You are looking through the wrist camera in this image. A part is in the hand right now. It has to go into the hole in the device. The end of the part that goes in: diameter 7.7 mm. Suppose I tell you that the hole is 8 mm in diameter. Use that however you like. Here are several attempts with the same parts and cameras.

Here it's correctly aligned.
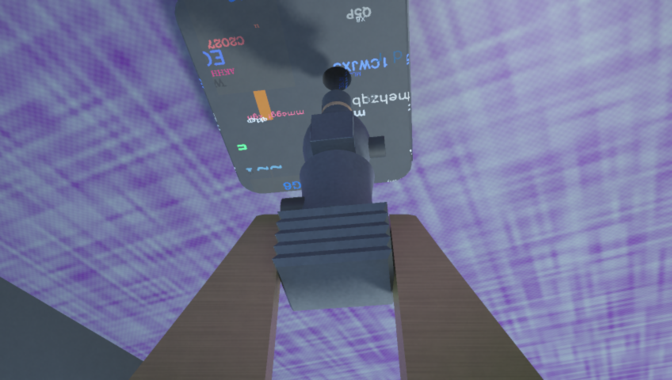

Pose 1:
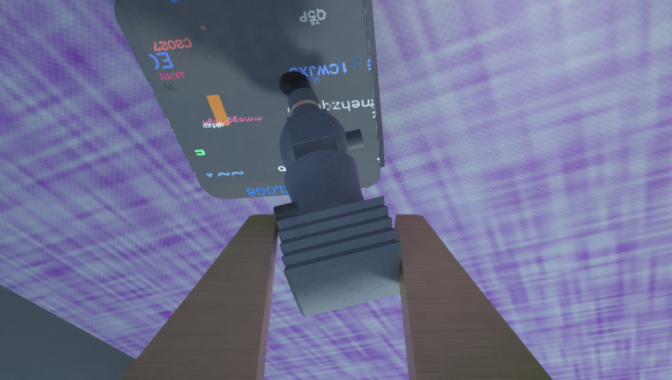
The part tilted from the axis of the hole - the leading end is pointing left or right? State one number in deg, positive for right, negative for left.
-12
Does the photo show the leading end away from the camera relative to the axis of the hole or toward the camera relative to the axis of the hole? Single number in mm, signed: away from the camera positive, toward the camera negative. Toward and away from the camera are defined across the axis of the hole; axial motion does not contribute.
2.4
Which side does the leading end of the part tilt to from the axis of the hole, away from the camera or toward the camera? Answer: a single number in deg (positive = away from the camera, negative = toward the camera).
2
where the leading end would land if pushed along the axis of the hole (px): (303, 93)
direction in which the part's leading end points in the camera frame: [-0.20, -0.72, 0.66]

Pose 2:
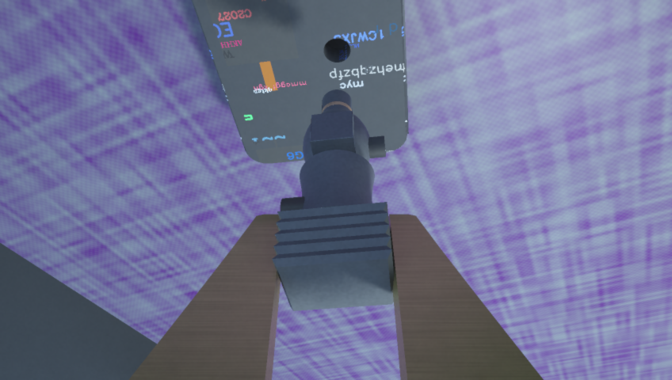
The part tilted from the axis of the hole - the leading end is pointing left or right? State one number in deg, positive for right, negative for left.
0
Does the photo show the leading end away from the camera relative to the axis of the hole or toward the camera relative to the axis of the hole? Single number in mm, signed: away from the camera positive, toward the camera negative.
0.1
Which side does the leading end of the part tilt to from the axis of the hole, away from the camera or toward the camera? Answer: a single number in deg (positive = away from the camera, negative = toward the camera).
0
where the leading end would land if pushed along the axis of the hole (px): (337, 50)
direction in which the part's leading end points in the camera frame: [0.00, -0.72, 0.70]

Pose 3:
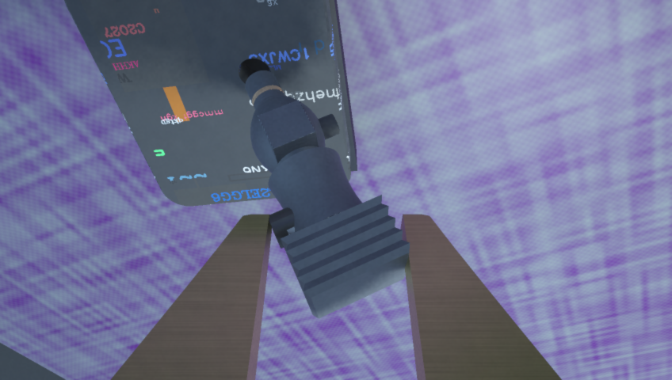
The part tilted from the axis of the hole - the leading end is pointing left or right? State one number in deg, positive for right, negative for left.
-28
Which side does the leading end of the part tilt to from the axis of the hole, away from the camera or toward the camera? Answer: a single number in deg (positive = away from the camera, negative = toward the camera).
-8
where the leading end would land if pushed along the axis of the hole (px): (261, 74)
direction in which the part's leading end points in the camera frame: [-0.41, -0.79, 0.46]

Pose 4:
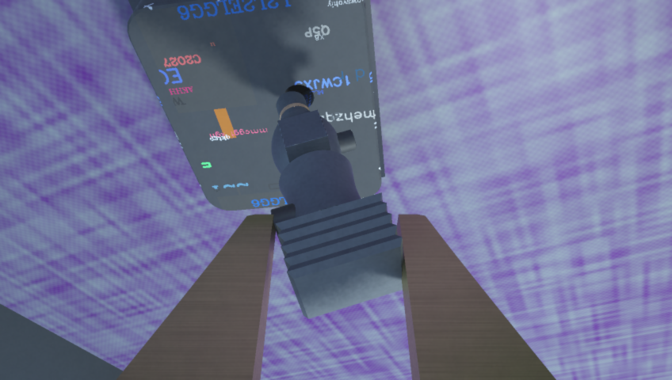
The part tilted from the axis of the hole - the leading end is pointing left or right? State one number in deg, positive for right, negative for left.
-15
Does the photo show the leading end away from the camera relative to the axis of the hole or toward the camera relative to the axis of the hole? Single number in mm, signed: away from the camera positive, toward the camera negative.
-1.4
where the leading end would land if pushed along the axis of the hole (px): (291, 92)
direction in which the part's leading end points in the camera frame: [-0.26, -0.70, 0.66]

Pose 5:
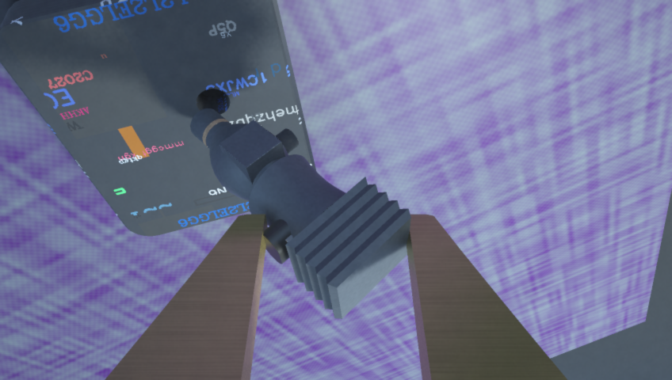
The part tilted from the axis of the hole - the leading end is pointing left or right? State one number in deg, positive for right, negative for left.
-31
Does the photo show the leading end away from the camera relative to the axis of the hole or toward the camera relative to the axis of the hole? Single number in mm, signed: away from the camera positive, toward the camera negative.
2.2
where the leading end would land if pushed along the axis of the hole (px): (202, 110)
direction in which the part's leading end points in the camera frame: [-0.70, -0.55, 0.45]

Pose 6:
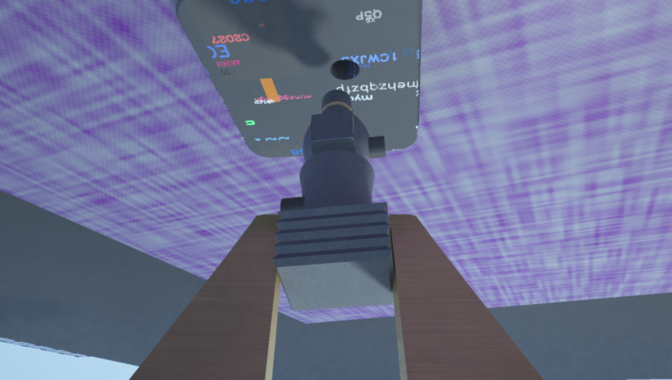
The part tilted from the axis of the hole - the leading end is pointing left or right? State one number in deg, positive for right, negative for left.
-1
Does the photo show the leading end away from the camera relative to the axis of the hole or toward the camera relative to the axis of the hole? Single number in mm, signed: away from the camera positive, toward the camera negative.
0.3
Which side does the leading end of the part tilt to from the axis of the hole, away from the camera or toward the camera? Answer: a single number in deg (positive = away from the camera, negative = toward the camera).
16
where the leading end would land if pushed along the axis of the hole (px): (337, 70)
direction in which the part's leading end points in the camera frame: [0.00, -0.72, 0.70]

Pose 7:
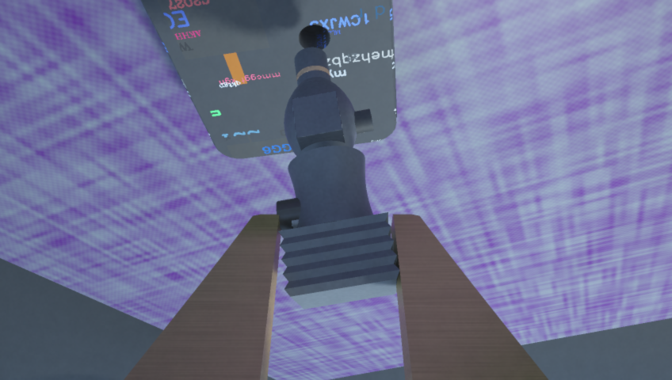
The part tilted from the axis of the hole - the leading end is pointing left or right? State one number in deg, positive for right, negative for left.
-5
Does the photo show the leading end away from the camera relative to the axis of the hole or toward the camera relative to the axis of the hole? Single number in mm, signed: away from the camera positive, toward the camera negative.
-2.5
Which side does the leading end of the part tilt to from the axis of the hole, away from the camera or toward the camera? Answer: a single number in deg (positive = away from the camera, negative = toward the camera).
-13
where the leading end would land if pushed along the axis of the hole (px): (309, 29)
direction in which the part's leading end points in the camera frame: [-0.14, -0.91, 0.40]
